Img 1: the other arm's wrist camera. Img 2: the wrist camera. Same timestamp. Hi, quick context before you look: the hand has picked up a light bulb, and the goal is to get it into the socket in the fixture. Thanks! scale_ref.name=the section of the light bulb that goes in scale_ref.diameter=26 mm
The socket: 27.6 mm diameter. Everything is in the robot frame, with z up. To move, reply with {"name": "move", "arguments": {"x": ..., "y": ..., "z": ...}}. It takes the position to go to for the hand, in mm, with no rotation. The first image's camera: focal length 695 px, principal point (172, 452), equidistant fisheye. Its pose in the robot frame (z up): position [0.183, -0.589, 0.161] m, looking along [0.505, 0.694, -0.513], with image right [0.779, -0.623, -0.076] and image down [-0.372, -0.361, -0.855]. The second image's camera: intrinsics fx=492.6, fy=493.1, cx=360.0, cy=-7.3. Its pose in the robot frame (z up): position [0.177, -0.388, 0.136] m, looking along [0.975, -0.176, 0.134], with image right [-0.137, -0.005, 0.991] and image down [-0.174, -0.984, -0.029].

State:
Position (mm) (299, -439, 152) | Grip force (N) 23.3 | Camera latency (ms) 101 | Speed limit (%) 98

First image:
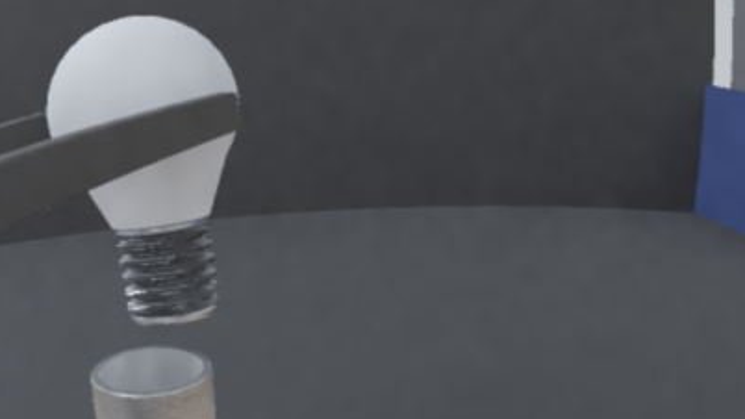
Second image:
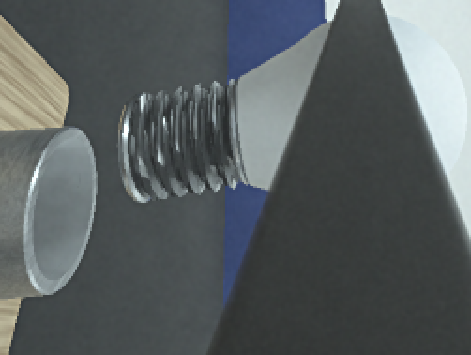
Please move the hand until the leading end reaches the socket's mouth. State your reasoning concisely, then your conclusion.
Now at (299, -439, 152)
Move by (-14, -5, -11)
x: 299 - 14 = 285
y: -439 - 5 = -444
z: 152 - 11 = 141
Answer: {"name": "move", "arguments": {"x": 285, "y": -444, "z": 141}}
